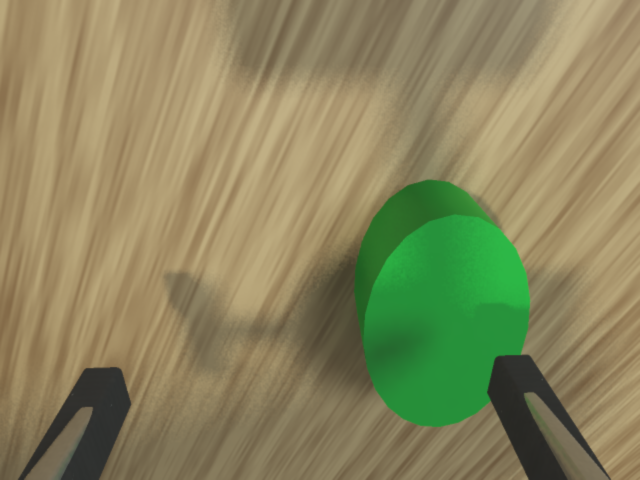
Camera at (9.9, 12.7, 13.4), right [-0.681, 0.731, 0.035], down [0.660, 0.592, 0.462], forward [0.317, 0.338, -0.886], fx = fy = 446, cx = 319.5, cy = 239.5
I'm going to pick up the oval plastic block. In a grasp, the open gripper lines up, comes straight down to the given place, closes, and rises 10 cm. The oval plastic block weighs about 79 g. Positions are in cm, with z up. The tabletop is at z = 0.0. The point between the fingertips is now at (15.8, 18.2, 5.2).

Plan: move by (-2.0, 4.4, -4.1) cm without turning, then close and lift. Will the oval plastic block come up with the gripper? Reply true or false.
true

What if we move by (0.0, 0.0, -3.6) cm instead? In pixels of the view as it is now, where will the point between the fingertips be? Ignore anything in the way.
(308, 295)

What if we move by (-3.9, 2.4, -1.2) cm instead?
(478, 308)

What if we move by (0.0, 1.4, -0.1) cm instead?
(351, 403)

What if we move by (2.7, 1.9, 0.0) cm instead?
(297, 467)
